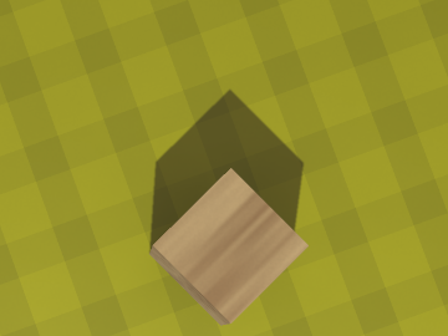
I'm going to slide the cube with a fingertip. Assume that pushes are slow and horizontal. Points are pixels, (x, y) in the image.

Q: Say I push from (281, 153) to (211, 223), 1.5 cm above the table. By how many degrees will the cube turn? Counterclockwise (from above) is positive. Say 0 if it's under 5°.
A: 28
